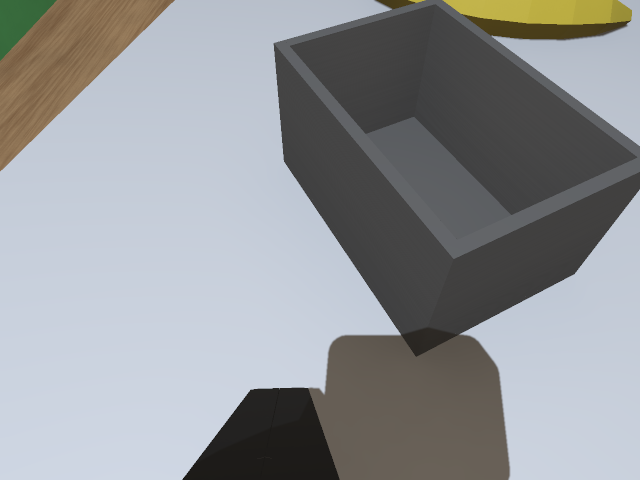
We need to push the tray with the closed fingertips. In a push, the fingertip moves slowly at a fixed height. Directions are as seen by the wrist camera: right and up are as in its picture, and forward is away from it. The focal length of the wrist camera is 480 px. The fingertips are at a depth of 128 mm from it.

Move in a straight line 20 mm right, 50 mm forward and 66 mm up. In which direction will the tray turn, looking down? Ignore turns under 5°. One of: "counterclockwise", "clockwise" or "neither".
clockwise
